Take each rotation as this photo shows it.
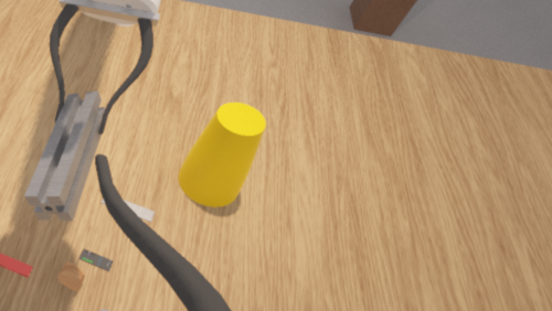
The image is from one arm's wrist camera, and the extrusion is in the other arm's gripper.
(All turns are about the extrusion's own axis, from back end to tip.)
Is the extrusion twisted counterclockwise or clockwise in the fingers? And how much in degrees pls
Counterclockwise, 25 degrees

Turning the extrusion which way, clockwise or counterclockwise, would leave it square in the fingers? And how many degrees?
Clockwise, 25 degrees
